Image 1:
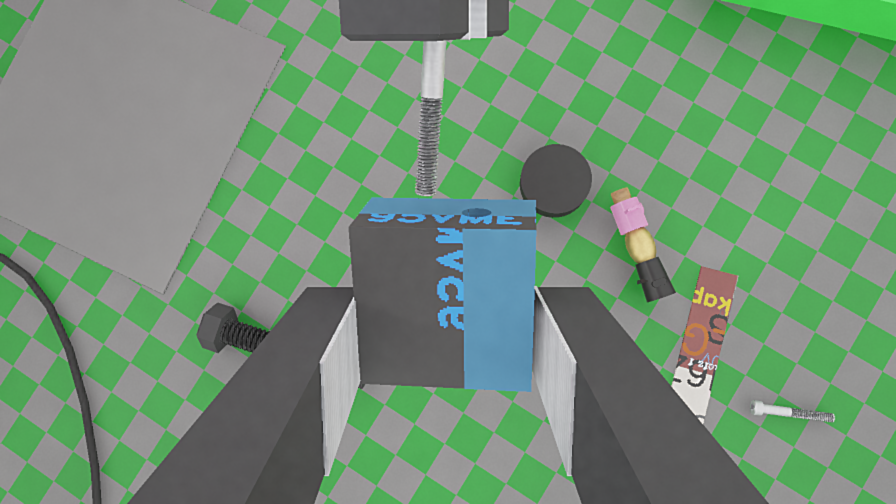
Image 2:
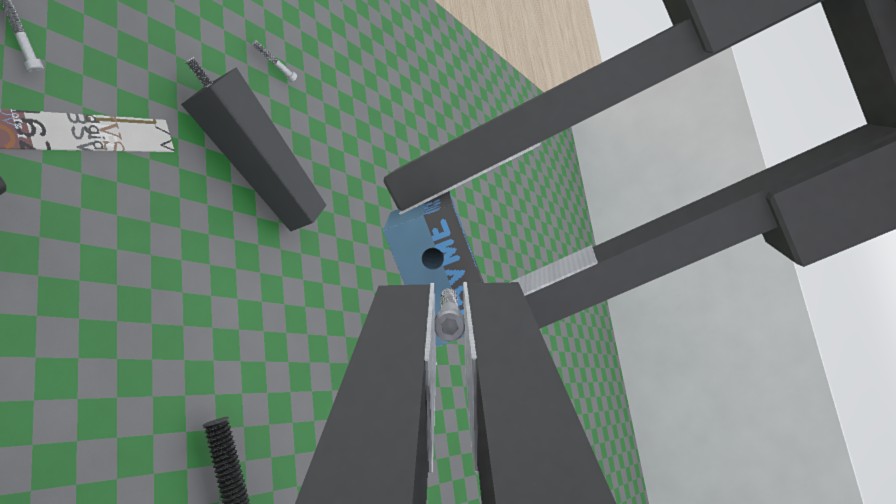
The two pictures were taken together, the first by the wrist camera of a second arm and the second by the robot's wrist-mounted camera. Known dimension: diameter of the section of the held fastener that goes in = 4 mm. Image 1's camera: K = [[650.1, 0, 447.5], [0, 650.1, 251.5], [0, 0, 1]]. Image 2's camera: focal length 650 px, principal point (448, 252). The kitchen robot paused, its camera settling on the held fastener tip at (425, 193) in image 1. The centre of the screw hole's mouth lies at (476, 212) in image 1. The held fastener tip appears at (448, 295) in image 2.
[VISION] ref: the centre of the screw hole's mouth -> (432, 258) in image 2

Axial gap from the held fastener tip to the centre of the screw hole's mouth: 3.8 mm
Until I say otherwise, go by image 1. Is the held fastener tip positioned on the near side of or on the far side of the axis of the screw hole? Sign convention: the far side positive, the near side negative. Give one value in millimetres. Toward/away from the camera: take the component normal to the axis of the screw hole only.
0.4
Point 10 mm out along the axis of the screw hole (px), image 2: (432, 267)
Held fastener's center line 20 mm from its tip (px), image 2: (449, 312)
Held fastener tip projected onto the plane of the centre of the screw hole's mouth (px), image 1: (426, 212)
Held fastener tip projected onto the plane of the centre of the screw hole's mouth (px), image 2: (448, 291)
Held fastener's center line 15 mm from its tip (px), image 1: (430, 111)
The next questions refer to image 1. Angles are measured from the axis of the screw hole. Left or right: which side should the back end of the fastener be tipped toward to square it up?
Left
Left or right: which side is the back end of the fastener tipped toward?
Right
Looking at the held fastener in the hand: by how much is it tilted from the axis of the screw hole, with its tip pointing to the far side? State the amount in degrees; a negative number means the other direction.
1
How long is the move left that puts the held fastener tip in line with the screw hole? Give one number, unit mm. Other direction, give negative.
-9.4
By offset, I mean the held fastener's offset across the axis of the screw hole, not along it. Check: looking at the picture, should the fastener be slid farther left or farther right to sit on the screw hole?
Farther right
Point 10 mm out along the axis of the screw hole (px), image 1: (476, 159)
